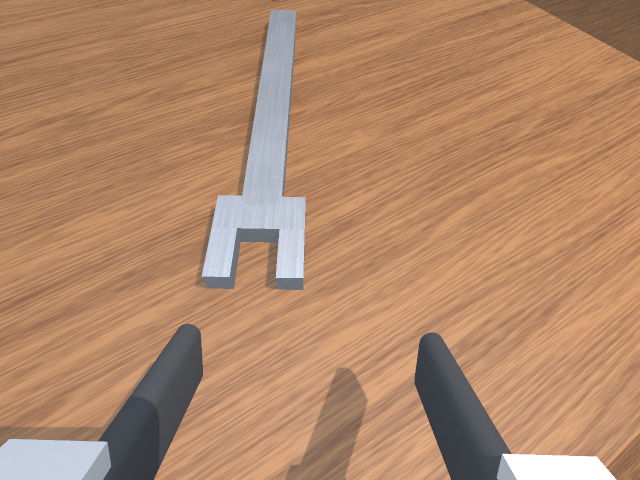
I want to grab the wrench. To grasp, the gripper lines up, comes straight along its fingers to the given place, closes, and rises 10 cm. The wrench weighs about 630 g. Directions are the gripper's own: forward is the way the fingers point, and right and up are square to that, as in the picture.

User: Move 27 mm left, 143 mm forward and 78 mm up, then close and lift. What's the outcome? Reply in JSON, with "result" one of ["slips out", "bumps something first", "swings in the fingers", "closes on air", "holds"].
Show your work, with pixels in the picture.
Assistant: Open fingertips: (222, 115) and (332, 120)
Their height above the table: 14 mm
Way in: clear.
The fingers overlap it by 11 mm from their tips.
Width at the pads: 21 mm
Once gripped, the pads press on it head-on.
Weight: about 630 g
Center of mass: (272, 123)
The pads can hold that.
Answer: {"result": "holds"}

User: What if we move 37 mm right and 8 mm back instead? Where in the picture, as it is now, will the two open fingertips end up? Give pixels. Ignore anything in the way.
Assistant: (315, 373) and (542, 381)

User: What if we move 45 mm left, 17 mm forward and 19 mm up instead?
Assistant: (87, 274) and (286, 281)
